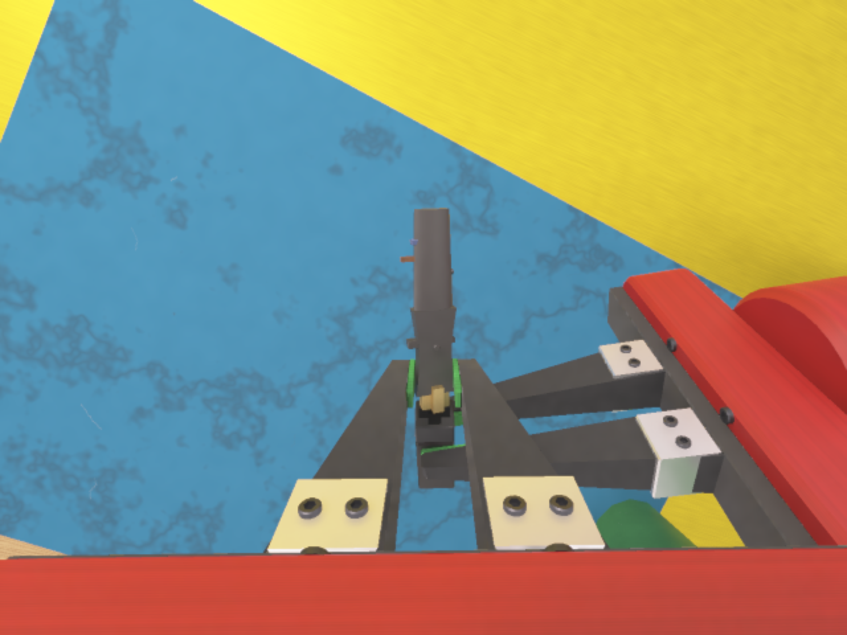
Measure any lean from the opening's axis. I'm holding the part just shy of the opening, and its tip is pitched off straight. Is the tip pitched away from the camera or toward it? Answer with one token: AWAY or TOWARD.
TOWARD

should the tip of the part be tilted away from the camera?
yes

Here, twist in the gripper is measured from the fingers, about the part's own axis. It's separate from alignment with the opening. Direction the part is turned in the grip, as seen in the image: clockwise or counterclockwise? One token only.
counterclockwise

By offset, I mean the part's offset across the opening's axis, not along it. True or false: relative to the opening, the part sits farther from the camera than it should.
True

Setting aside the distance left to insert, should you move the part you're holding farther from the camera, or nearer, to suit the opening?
Nearer

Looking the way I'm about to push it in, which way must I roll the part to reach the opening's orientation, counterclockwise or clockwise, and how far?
Clockwise, 17°.
